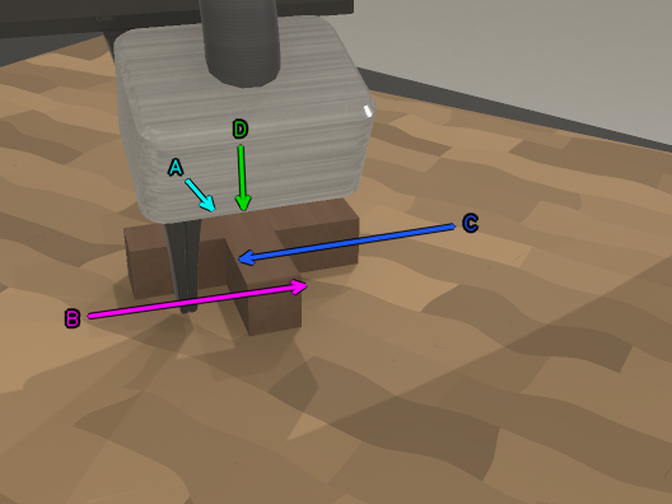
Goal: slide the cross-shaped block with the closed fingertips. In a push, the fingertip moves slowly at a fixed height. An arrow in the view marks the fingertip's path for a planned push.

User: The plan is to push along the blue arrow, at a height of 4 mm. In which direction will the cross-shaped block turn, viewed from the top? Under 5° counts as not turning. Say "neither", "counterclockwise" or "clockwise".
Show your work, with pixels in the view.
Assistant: The push goes from [452, 226] to [241, 259].
In the view, it goes mostly left.
The center of mass is at [244, 246]. Projected to the push's height, it's at [244, 258].
The push's line passes through the center of mass.
Pushing left, through the center of mass, slides it with almost no turn.
Answer: neither
